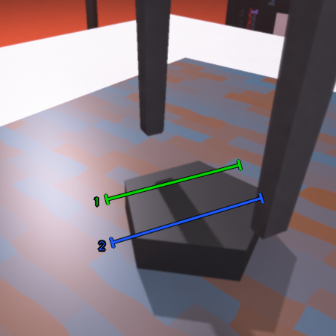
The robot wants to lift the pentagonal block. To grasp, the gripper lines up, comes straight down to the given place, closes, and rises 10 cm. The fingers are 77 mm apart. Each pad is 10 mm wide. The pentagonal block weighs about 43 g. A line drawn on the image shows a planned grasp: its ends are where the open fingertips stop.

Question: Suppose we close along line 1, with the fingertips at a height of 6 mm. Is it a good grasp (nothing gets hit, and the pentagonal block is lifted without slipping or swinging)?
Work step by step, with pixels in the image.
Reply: Open fingertips: (106, 199) and (239, 165)
Way in: clear.
The fingers overlap it by 10 mm from their tips.
They meet a corner or a slope.
That's too steep for friction to hold.
Answer: No.
